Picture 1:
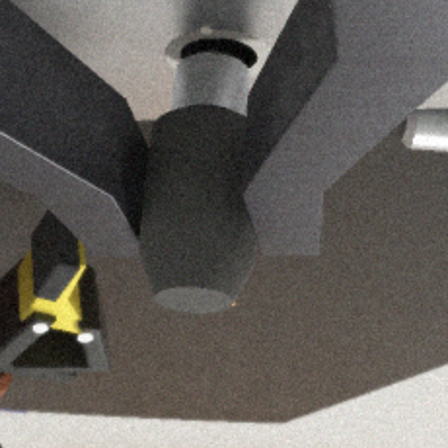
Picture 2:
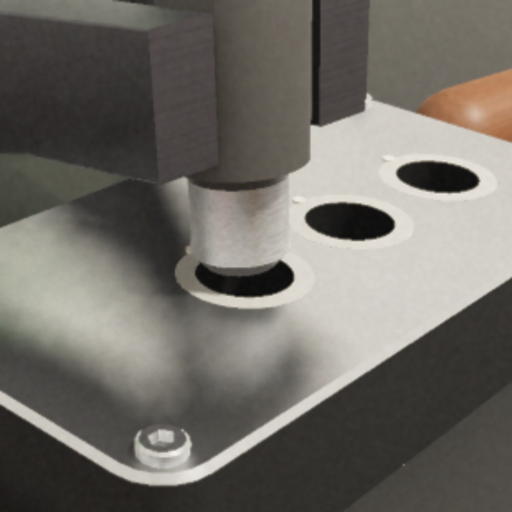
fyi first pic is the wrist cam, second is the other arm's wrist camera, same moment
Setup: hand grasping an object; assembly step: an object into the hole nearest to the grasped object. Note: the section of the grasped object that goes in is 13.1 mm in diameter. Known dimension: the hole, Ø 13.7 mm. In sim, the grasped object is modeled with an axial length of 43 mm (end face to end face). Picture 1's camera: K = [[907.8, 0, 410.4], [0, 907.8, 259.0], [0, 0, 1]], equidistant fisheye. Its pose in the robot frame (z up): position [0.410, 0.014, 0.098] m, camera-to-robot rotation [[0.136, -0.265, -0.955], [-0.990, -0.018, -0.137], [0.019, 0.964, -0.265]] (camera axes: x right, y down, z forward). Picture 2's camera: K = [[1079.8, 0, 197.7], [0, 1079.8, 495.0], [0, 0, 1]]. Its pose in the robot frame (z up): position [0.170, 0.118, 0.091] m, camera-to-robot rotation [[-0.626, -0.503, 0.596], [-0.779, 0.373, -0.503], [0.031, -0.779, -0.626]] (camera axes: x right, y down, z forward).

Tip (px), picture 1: [213, 65]
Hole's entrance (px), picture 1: [218, 56]
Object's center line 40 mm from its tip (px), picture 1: [195, 282]
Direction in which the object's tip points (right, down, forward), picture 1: [-0.02, -0.93, 0.37]
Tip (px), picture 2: [240, 262]
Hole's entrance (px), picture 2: [244, 273]
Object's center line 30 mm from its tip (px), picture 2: [233, 25]
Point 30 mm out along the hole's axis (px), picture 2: [259, 45]
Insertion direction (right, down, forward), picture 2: [-0.03, 0.78, 0.63]
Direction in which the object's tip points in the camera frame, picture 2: [0.05, 0.83, 0.56]
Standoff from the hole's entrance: 2 mm
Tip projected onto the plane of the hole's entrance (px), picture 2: [240, 275]
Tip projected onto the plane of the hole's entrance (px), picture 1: [214, 55]

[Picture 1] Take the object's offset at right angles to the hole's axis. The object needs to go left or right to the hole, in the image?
Right

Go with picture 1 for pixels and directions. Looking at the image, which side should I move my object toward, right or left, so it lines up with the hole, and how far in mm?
Right, 1 mm

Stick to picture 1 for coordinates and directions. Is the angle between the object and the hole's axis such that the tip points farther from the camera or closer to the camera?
Farther

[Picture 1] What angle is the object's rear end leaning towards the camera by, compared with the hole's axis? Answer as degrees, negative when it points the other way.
6.4

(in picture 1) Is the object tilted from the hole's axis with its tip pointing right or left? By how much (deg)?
Right, 1.3°
